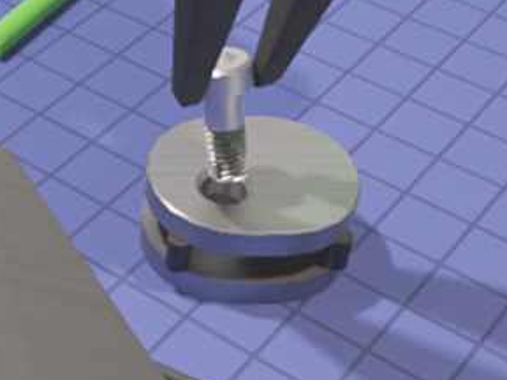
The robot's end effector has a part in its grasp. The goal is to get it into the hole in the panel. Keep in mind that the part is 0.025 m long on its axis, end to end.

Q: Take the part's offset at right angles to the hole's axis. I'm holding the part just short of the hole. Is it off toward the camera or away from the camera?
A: It's off toward the camera.
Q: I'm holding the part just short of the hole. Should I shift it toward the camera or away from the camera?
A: I should shift it away from the camera.
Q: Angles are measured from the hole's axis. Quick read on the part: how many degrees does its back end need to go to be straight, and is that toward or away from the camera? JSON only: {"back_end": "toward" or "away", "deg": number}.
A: {"back_end": "toward", "deg": 11}
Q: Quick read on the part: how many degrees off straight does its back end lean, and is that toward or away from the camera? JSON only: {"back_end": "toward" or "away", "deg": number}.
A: {"back_end": "away", "deg": 11}
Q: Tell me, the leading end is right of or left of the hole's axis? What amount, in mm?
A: 1 mm right
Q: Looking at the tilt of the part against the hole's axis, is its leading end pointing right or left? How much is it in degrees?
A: 12° right
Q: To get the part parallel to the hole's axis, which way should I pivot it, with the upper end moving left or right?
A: right
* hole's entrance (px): (224,185)
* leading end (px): (229,173)
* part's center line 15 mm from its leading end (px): (223,106)
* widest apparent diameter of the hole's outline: 47 px
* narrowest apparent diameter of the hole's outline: 30 px
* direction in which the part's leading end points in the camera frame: [0.17, 0.90, 0.40]
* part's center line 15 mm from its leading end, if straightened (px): (238,114)
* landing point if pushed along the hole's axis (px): (226,188)
